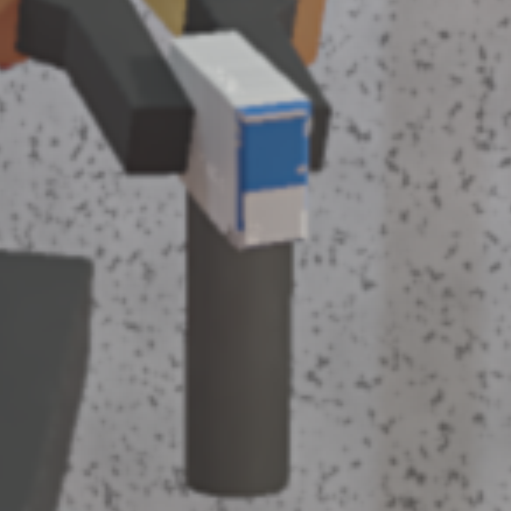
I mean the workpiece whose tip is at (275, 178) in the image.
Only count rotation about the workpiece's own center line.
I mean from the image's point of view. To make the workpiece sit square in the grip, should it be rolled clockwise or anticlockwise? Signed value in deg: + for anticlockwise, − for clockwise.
-6
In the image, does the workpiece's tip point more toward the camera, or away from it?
toward
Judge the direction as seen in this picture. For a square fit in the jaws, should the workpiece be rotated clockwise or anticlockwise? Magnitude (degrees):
clockwise, 6°
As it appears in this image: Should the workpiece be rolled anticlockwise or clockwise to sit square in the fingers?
clockwise
